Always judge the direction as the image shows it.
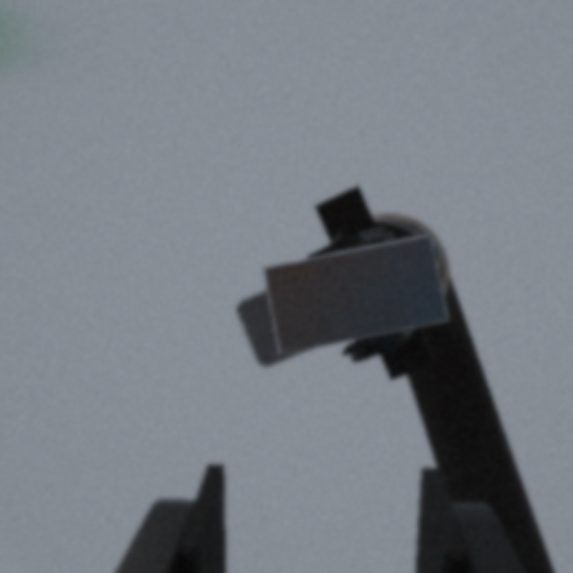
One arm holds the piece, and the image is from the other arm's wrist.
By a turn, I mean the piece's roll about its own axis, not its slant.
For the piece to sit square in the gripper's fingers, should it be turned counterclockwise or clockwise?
counterclockwise
